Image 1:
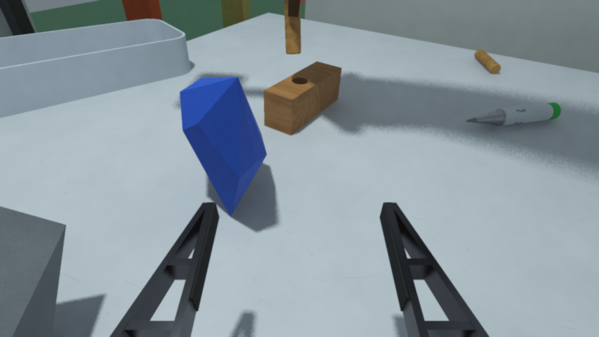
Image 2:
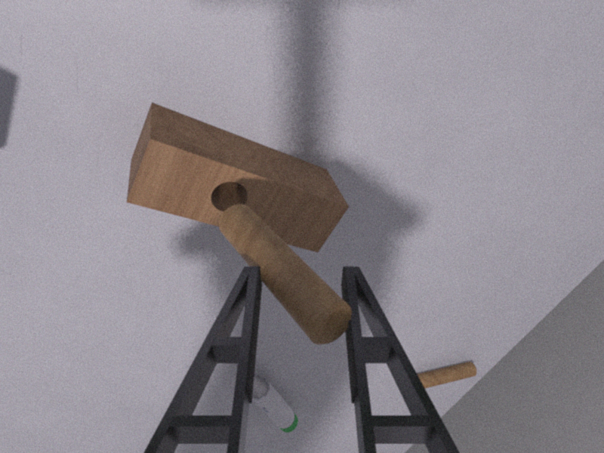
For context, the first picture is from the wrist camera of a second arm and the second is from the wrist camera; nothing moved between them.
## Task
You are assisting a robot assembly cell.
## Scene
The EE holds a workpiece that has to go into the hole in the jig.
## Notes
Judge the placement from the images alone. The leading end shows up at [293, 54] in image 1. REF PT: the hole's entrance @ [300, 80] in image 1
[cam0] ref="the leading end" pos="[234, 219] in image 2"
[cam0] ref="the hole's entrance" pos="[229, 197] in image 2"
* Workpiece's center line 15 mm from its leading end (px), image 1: [293, 35]
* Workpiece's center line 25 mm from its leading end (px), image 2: [267, 255]
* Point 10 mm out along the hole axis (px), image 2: [232, 211]
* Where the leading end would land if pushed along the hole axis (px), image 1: [292, 80]
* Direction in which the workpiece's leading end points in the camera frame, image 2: [-0.53, -0.46, 0.71]
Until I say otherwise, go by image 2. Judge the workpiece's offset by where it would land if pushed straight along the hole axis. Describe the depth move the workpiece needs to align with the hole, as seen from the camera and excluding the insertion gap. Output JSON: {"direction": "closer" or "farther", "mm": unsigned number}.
{"direction": "farther", "mm": 7}
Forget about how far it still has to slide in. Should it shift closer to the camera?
No
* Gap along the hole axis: 24 mm
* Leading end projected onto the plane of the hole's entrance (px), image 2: [226, 183]
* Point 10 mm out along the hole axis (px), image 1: [300, 70]
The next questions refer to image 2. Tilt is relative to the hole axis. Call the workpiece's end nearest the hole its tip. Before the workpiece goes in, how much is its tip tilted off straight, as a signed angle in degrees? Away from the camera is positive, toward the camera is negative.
+3°
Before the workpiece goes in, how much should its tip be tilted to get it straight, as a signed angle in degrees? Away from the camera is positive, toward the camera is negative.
-3°
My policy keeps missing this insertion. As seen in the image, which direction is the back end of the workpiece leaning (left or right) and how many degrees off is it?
Right, 18 degrees
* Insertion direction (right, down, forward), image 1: [-0.05, 0.79, 0.61]
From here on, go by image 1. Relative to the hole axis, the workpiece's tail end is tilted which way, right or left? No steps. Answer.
Left
